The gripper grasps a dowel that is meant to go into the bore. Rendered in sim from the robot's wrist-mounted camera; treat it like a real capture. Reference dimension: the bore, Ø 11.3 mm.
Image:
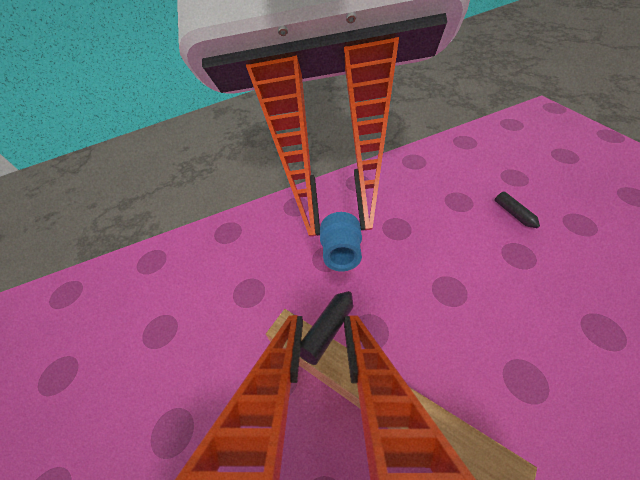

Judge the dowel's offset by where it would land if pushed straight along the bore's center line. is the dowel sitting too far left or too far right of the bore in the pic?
too far right

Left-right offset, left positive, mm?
-1.9 mm

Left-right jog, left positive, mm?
1.9 mm

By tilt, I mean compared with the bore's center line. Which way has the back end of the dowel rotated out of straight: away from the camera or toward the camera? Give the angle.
Toward the camera, 4.1°

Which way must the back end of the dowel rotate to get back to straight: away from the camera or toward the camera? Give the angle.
Away from the camera, 4.1°

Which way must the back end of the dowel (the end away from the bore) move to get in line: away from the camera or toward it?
Away from the camera

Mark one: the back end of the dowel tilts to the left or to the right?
left

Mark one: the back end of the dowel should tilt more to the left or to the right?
right

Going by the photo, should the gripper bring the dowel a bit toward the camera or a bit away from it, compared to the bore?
A bit toward the camera, 13.5 mm.
